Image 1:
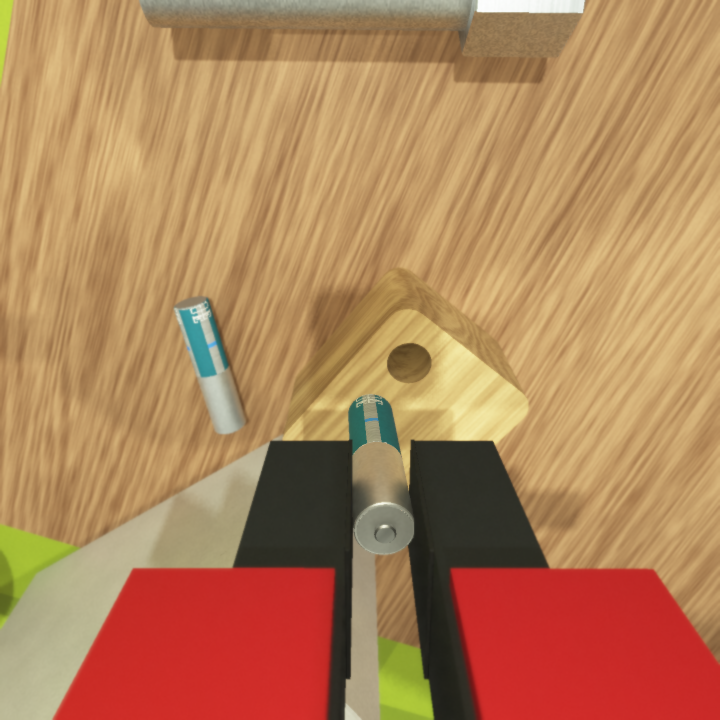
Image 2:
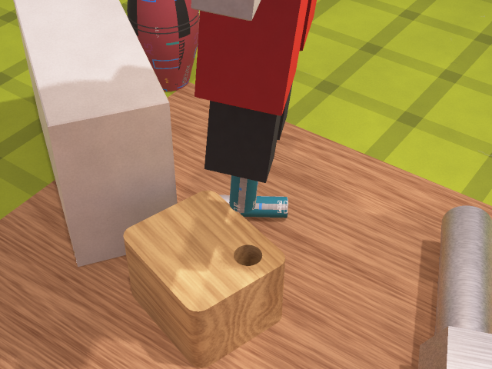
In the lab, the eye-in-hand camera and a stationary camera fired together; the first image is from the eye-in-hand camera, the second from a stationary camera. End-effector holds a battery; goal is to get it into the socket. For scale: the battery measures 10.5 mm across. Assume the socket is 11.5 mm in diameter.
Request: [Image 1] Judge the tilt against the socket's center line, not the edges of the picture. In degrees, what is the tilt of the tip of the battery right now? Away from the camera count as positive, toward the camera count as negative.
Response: +4.0°
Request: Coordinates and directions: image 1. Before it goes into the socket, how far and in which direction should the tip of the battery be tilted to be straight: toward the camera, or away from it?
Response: 4.0° toward the camera
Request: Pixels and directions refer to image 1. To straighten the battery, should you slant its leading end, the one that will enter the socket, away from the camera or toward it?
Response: toward
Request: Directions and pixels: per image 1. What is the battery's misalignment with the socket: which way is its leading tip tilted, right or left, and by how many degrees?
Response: Left, 2.7 degrees
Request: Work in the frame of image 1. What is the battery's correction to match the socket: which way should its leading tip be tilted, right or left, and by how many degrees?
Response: Right, 2.7 degrees
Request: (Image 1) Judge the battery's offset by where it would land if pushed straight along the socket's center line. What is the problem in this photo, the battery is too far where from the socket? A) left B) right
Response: A
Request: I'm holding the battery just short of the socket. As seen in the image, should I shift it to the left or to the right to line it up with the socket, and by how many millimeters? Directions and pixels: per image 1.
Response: To the right, 10.7 mm
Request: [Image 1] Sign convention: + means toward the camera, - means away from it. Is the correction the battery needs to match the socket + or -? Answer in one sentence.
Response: The correction is +.
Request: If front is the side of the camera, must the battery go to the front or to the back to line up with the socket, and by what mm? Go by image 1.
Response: To the front, 3.5 mm.
